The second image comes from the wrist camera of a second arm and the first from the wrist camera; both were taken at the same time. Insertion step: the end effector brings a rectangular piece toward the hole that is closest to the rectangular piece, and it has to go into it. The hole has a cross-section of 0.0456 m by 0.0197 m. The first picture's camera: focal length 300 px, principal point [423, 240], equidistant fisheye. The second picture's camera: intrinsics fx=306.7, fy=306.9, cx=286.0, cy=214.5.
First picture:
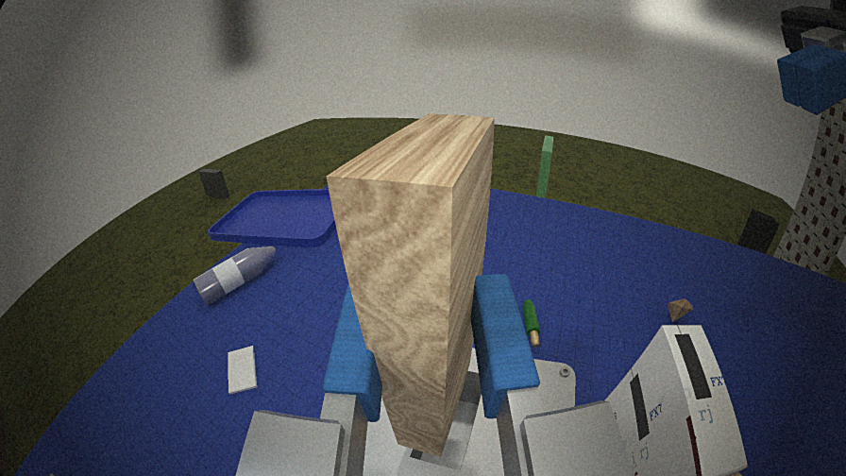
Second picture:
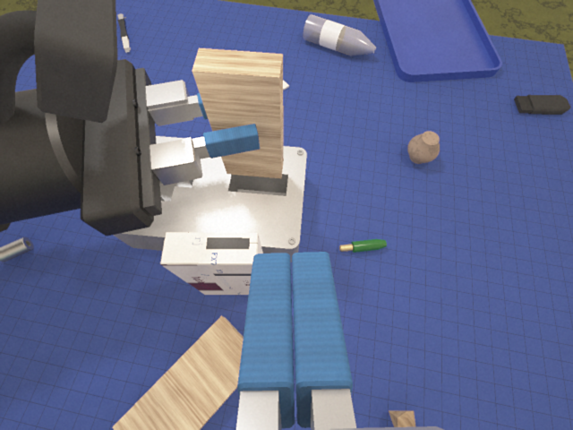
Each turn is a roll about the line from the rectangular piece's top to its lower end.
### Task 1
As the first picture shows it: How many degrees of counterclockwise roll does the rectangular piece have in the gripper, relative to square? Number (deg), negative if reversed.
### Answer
-19
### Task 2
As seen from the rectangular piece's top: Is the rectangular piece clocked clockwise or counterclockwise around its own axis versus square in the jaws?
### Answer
clockwise
